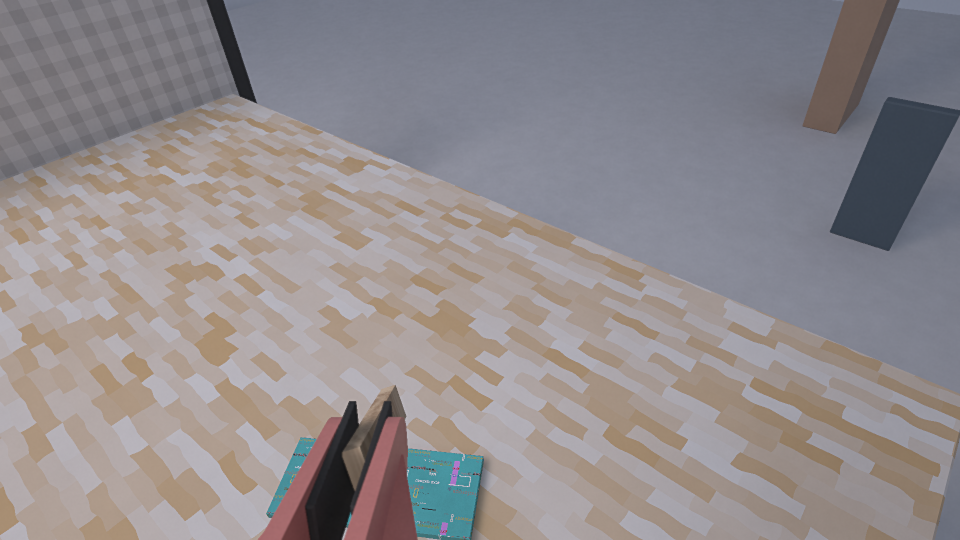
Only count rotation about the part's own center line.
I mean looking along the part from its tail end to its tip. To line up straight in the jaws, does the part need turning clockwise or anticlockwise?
Clockwise
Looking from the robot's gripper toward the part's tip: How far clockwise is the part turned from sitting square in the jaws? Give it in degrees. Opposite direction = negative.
-18
